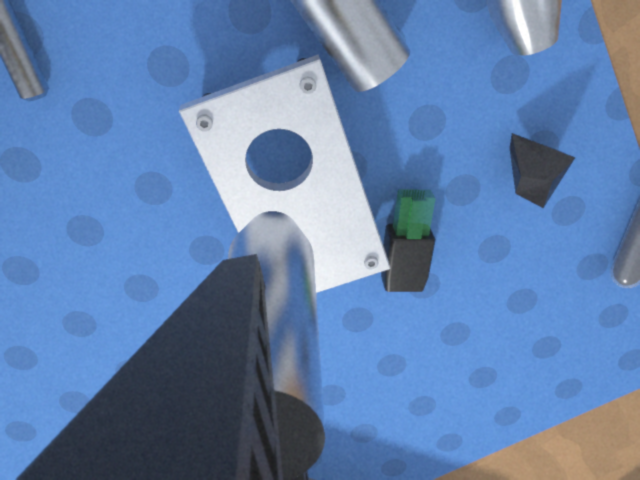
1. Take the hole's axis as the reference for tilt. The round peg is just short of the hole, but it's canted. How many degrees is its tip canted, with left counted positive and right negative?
-2°
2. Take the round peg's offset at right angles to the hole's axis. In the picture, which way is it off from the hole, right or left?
left
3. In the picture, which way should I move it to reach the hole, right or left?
right
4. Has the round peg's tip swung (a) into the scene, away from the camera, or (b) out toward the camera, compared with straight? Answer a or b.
a
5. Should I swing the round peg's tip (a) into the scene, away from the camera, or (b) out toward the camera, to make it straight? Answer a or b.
b
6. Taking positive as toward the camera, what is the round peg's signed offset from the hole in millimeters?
-4 mm
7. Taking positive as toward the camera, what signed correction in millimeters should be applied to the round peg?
+4 mm
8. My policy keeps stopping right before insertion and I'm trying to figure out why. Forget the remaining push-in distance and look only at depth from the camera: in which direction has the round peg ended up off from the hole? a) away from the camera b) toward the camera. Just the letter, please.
a
